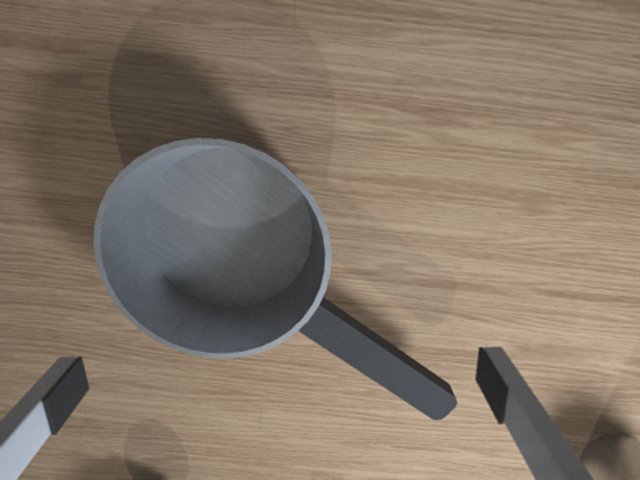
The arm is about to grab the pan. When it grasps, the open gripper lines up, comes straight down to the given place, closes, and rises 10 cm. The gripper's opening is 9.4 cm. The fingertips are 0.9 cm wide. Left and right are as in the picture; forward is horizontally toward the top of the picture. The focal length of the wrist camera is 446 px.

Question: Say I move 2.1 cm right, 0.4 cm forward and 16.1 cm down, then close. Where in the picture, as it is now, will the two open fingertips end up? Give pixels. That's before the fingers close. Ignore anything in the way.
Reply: (256, 194) and (419, 190)

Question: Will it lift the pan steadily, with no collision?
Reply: No

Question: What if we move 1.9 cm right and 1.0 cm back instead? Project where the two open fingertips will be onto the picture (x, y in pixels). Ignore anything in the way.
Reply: (170, 405) and (548, 396)

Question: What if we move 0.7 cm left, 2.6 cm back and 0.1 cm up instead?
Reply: (76, 461) and (439, 452)

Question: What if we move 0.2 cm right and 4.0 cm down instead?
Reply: (152, 297) and (442, 290)

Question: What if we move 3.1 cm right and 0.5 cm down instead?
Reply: (218, 358) and (591, 349)
